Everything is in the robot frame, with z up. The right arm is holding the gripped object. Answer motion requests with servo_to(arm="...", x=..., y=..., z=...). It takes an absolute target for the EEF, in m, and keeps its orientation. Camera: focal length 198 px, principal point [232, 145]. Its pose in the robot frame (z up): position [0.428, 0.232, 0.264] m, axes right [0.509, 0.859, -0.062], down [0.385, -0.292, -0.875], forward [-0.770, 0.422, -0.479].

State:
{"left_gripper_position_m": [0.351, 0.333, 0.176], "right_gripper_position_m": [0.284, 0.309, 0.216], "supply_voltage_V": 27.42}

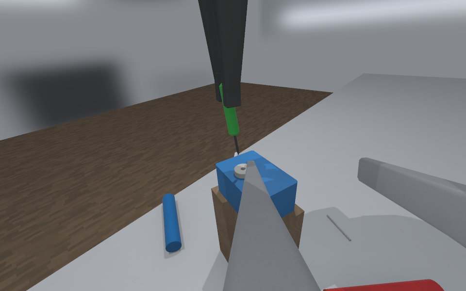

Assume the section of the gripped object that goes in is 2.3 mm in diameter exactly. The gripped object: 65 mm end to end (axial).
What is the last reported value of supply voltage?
27.42 V
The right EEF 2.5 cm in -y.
servo_to(arm="right", x=0.284, y=0.284, z=0.216)
